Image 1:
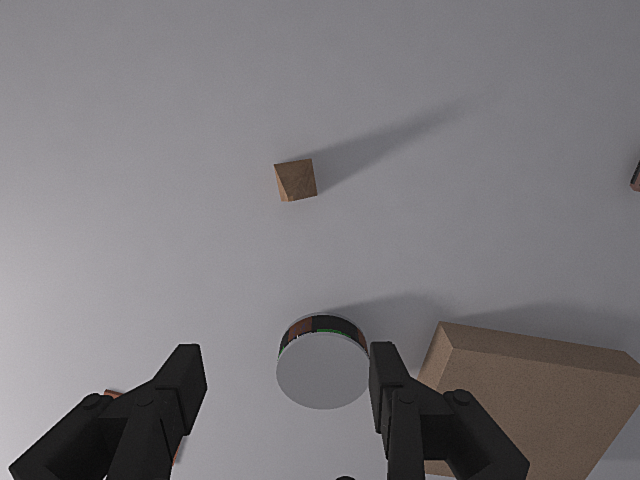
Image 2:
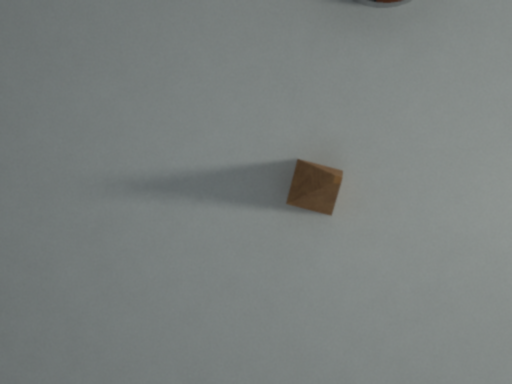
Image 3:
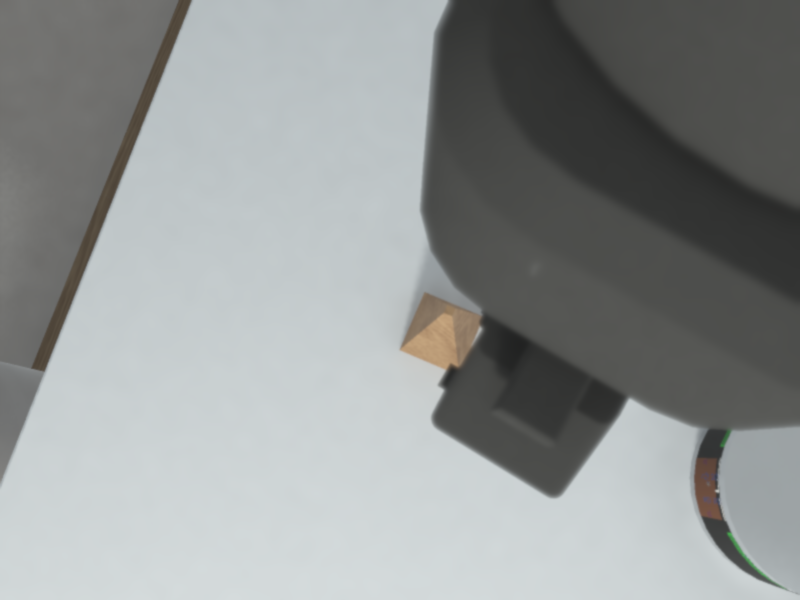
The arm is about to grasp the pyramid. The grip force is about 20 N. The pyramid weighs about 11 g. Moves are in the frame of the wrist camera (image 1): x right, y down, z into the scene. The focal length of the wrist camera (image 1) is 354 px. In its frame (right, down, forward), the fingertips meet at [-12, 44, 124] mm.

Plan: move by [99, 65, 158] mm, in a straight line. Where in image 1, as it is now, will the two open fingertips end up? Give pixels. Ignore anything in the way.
[392, 378] and [465, 377]

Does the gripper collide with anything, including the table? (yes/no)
no

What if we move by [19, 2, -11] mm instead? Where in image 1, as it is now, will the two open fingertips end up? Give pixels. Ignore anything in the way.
[253, 383] and [434, 381]

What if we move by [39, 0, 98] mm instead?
[316, 310] and [409, 309]
